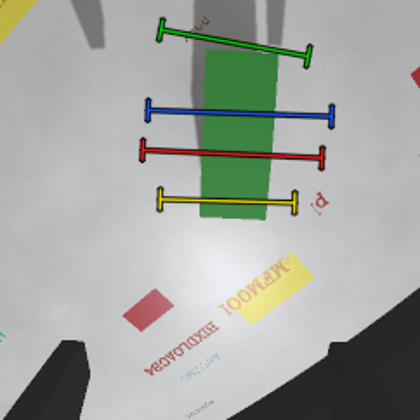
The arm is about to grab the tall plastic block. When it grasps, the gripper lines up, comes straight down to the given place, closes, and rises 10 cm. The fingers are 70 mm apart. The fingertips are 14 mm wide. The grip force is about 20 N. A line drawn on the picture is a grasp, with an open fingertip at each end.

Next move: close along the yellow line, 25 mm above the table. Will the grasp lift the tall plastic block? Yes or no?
Yes
